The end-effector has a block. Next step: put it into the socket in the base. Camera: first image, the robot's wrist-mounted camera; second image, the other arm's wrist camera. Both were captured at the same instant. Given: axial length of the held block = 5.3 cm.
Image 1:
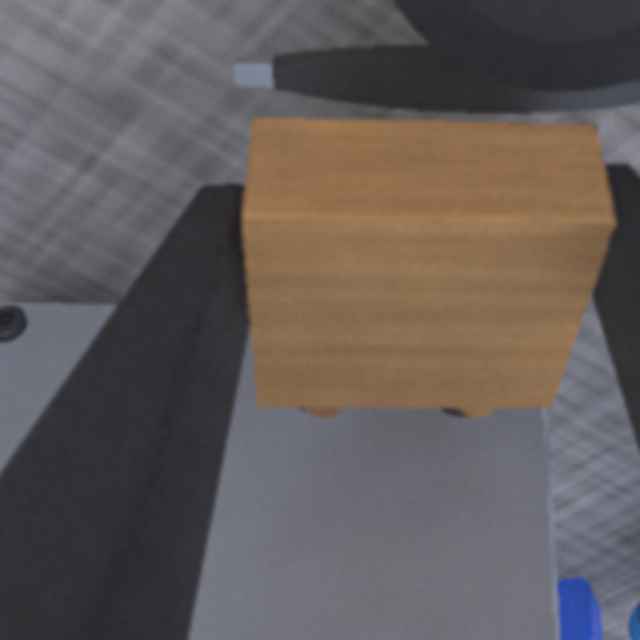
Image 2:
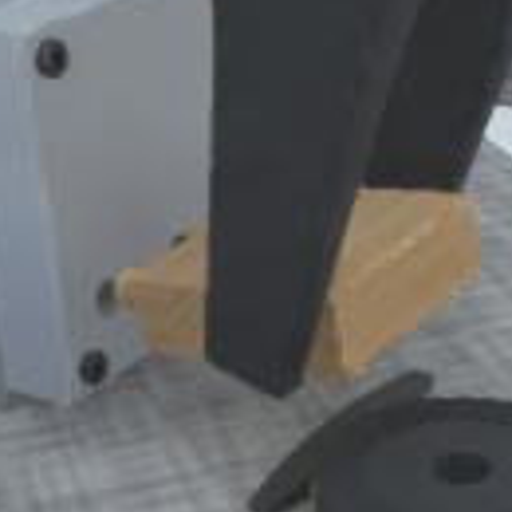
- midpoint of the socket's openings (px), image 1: (387, 394)
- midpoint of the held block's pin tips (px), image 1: (400, 397)
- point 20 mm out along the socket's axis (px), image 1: (383, 307)
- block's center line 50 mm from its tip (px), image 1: (427, 183)
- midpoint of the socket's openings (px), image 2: (146, 274)
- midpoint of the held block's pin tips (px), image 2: (165, 260)
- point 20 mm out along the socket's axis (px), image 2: (237, 294)
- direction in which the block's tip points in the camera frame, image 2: [-0.73, -0.13, 0.68]
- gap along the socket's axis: 7 mm
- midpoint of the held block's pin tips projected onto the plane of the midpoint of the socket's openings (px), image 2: (135, 253)
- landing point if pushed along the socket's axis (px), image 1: (401, 424)
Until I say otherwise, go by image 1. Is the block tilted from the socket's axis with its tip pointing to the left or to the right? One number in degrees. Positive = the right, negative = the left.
-4
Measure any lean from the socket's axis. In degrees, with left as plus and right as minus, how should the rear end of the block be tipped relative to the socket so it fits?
+4°
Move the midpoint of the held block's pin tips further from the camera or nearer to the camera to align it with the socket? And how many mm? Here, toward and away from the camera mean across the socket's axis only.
further, 5 mm
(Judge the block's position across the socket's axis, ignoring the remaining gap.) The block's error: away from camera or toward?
Toward the camera.
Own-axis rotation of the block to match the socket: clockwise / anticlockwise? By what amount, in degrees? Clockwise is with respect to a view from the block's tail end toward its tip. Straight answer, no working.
clockwise, 5°
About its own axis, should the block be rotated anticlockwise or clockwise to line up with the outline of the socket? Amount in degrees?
clockwise, 5°
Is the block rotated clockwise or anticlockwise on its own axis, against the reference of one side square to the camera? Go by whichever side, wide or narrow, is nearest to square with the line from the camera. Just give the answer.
anticlockwise
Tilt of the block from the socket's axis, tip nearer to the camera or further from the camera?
further
